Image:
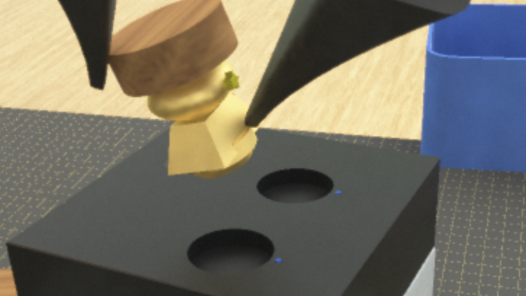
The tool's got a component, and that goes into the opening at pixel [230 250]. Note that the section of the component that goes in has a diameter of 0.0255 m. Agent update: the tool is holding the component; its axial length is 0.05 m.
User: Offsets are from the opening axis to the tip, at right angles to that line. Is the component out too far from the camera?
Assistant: Yes
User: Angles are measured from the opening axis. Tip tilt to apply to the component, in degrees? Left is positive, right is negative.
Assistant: +19°
